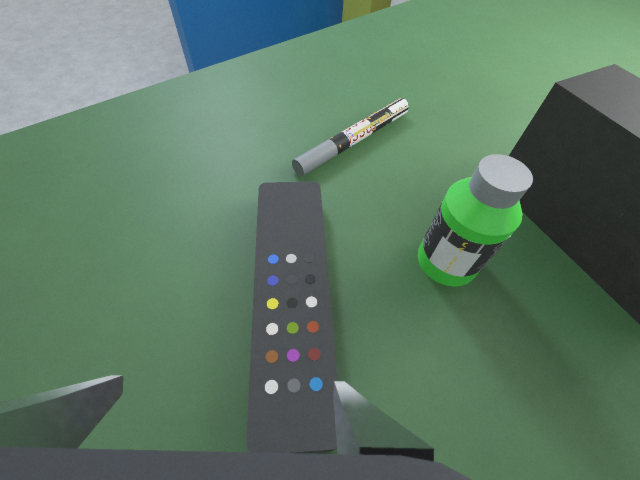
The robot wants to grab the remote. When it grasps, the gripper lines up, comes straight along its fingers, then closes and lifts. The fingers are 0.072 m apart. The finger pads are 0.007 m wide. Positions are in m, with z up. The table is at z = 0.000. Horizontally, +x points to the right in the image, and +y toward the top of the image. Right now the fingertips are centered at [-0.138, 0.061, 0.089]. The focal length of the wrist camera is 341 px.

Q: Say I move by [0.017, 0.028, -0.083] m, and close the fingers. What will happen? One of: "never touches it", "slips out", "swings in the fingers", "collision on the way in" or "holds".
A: holds
